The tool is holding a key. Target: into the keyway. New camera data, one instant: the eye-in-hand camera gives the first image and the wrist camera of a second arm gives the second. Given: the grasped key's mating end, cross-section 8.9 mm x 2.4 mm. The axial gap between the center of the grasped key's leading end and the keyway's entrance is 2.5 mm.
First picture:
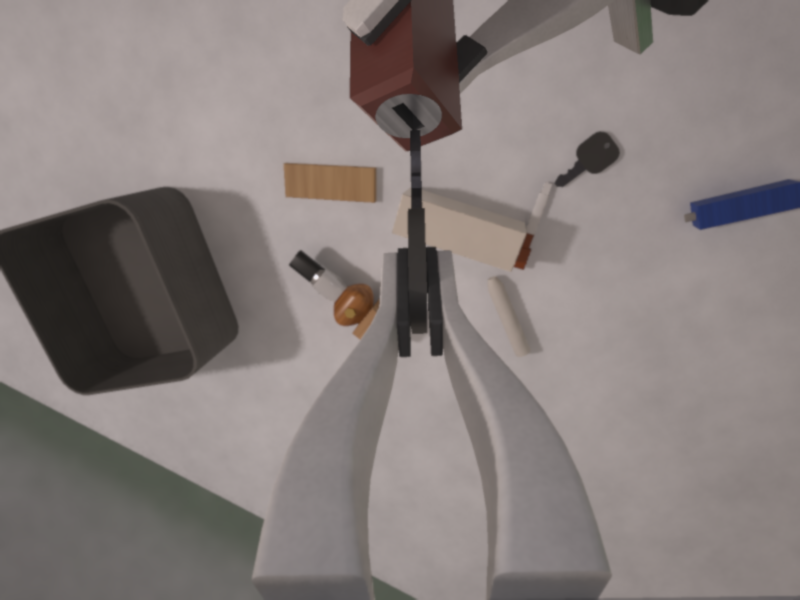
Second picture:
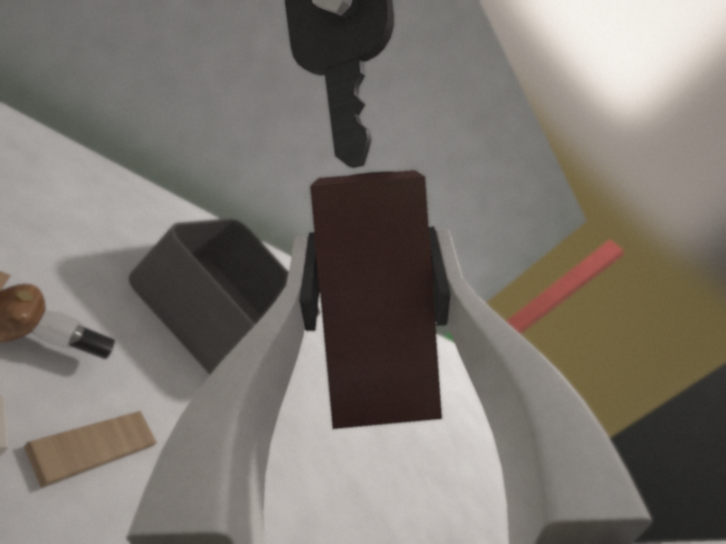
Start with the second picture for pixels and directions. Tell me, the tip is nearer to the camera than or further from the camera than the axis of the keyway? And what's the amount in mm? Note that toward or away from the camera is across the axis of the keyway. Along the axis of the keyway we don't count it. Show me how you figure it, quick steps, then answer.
The second picture: tip at [356, 166], keyway at [370, 177]
The first picture: tip at [415, 133], keyway at [408, 117]
Let g be the gap along the axis, d the offset away from the second picture's camera, and s the offset to the right in the second picture
s ≈ -2.9 mm
In the second picture it looks 2.5 mm out along the axis: 0.99 g - 0.13 d = 2.5
In the first picture it looks 1.4 mm across the axis (right is positive): -0.89 d - 0.46 s = 1.4
Solving: g = 2.5 mm, d = -0.1 mm
=> Nearer, 0.1 mm

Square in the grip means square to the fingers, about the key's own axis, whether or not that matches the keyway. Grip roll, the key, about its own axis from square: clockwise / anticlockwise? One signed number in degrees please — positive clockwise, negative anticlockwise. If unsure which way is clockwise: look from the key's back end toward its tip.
-1

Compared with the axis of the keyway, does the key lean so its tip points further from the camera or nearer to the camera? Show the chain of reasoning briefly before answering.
Tip at [356, 166]
30 mm back along its center line: [339, 26]
If it were straight, that would be at [344, 22]
The difference has a component of 2.3 px further from the camera
At about 2.26 px/mm, that's 2.3 / 2.26 = 1.0 mm
Its back end leans asin(1.0 / 30) = 2° that way, so its tip points nearer to the camera
=> Nearer

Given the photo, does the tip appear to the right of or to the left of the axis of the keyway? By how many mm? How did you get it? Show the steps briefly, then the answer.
Tip at [356, 166], keyway at [370, 177]
Gap along the axis ≈ 2.5 mm
Pushed straight in, it lands at [357, 178]
Its miss has a component of 13.4 px to the left
Scale that way ≈ 4.59 px/mm
Offset = 13.4 / 4.59 = 2.9 mm
=> Left, 2.9 mm

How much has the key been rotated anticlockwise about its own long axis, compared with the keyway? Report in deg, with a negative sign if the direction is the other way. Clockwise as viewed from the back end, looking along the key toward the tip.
-29
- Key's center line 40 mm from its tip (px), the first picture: [418, 302]
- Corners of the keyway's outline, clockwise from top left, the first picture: [391, 107], [403, 102], [425, 126], [413, 131]
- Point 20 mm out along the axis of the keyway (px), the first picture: [411, 196]
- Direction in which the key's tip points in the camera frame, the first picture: [-0.01, -0.97, 0.25]
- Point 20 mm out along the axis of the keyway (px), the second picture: [363, 82]
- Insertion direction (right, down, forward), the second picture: [0.08, 0.99, 0.08]
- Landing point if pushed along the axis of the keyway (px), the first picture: [415, 124]
